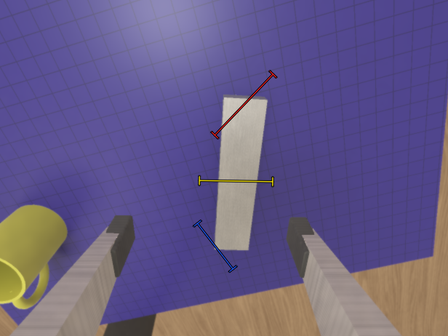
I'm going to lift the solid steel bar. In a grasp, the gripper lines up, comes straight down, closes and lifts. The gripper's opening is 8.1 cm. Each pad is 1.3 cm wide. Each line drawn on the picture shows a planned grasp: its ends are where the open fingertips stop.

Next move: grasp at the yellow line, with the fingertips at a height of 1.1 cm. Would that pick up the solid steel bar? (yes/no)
yes
